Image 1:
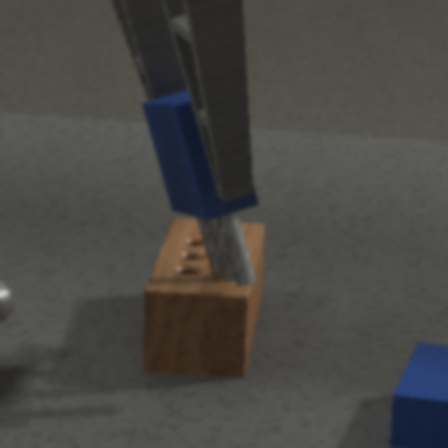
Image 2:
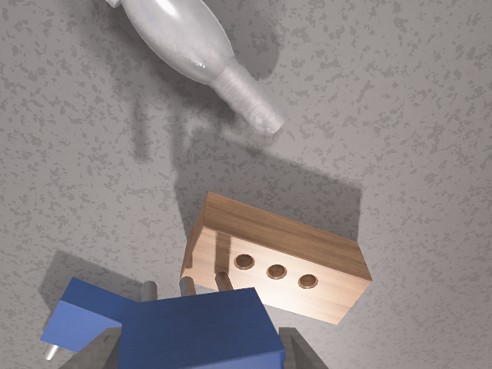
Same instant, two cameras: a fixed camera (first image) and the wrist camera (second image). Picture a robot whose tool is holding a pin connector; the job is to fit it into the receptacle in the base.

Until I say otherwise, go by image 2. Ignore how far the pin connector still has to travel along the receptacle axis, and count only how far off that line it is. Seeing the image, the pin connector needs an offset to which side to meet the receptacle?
The right
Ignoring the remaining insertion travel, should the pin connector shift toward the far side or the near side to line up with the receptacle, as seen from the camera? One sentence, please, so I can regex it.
It should shift toward the near side.
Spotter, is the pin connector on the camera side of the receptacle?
No
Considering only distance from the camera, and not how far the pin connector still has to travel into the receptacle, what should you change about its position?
Move it closer to the camera
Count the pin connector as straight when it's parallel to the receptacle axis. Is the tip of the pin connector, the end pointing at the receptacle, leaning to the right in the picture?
No
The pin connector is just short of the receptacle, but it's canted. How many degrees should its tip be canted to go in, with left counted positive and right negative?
-13°
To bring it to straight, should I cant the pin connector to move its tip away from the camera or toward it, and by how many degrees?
Tip toward the camera, 15°
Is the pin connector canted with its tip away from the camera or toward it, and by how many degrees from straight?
Tip away from the camera, 15°
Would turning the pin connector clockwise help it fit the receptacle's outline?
Yes.
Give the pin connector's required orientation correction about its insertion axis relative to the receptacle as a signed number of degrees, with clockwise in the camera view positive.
21°
